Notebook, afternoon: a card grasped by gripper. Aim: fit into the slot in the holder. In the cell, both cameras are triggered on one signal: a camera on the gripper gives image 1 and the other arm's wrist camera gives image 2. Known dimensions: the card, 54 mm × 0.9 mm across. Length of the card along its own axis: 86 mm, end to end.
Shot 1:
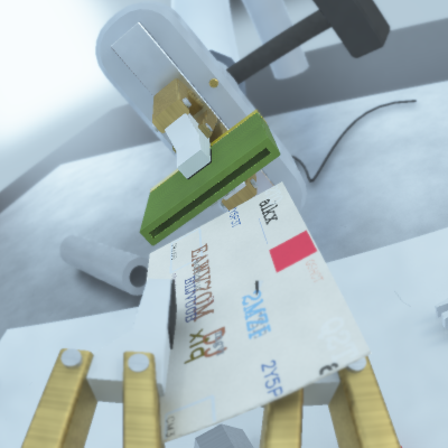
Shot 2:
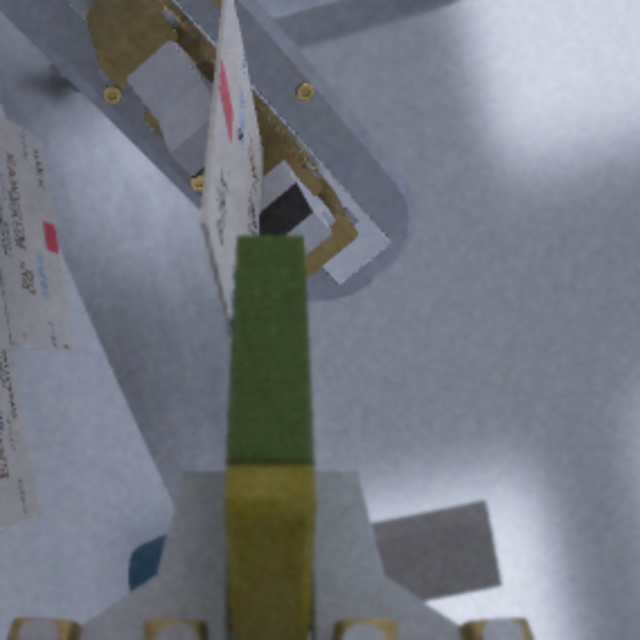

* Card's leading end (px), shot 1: (214, 219)
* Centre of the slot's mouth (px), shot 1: (207, 194)
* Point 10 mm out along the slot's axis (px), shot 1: (207, 207)
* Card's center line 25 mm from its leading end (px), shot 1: (220, 255)
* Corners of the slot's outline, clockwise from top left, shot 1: (148, 233), (266, 147), (270, 153), (153, 238)
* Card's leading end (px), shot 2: (237, 360)
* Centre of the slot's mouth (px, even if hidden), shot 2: (270, 410)
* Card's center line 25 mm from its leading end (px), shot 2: (241, 254)
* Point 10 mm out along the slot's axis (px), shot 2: (270, 362)
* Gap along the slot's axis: 11.2 mm
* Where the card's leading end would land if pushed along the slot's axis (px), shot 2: (235, 413)
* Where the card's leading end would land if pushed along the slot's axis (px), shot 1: (214, 205)
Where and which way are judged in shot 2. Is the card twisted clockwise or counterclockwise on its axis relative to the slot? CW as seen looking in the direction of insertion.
Clockwise
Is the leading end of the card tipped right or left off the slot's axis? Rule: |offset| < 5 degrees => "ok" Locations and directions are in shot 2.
ok
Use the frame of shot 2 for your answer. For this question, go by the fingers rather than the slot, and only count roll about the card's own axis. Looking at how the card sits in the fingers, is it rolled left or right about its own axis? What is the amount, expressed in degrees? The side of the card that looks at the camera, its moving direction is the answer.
30 degrees right
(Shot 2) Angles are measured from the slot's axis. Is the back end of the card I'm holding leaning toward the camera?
Yes.
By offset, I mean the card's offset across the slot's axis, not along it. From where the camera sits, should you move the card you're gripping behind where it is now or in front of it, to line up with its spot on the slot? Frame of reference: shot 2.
In front
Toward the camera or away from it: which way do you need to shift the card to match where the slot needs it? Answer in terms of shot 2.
Toward
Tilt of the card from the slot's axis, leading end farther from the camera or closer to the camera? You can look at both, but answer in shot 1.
Farther
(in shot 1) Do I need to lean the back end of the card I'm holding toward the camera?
No.
